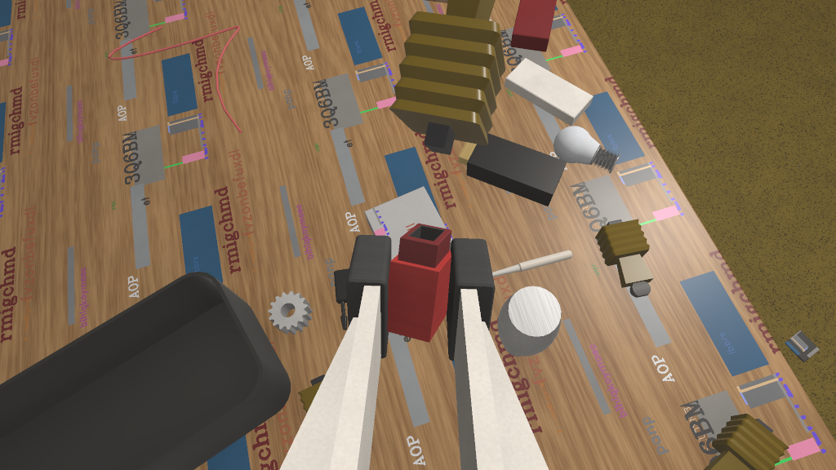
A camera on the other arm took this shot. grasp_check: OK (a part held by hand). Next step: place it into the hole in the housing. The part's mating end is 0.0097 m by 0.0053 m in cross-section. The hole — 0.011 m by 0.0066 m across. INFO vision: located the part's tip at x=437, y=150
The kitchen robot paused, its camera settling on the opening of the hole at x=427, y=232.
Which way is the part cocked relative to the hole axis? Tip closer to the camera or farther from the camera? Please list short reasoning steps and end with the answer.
If it were straight, the part would be seen about 82° from end-on
It's seen about 98° from end-on
Its rear end leans 98 - 82 = 16° farther from the camera, so its tip points closer to the camera
Final answer: Closer

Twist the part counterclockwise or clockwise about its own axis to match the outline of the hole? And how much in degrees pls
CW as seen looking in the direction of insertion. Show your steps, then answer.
Across its tip, its midline runs from x=428, y=148 to x=447, y=151
Matched to the hole, that would run from x=428, y=148 to x=446, y=151
So it's rolled about 2° counterclockwise
Final answer: 2° clockwise

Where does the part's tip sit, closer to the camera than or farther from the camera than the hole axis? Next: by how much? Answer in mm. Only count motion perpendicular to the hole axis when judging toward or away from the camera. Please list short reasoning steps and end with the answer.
Tip at x=437, y=150, hole at x=427, y=232
Gap along the axis ≈ 22.6 mm
Pushed straight in, it lands at x=427, y=234
Its miss has a component of 1.9 px closer to the camera
Scale that way ≈ 1.14 px/mm
Offset = 1.9 / 1.14 = 1.7 mm
Final answer: 1.7 mm closer

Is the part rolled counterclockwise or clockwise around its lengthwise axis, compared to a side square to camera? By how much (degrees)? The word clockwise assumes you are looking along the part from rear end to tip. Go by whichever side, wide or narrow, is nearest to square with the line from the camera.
13° clockwise

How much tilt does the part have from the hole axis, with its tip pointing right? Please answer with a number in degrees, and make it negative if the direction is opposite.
-6

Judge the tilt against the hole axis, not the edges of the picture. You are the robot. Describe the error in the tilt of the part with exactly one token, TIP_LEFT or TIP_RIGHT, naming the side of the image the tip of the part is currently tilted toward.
TIP_LEFT
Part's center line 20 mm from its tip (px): x=455, y=71
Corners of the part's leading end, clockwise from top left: x=424, y=144, x=443, y=148, x=449, y=155, x=431, y=151
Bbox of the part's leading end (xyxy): [424, 144, 449, 155]
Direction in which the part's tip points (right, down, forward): [-0.22, 0.97, 0.03]
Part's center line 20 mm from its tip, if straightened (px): x=447, y=66
